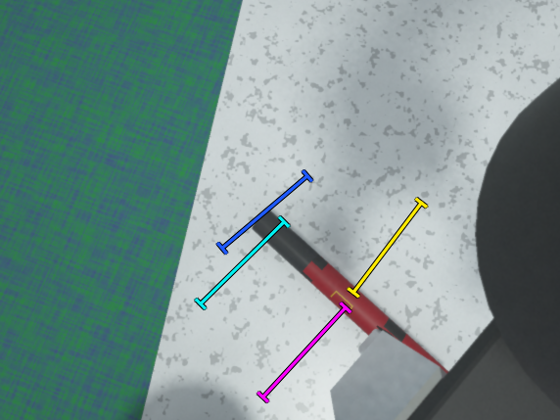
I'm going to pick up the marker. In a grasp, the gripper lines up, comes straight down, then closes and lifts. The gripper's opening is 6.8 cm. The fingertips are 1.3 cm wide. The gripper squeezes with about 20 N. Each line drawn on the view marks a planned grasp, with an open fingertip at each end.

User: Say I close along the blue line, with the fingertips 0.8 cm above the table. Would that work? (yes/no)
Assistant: yes
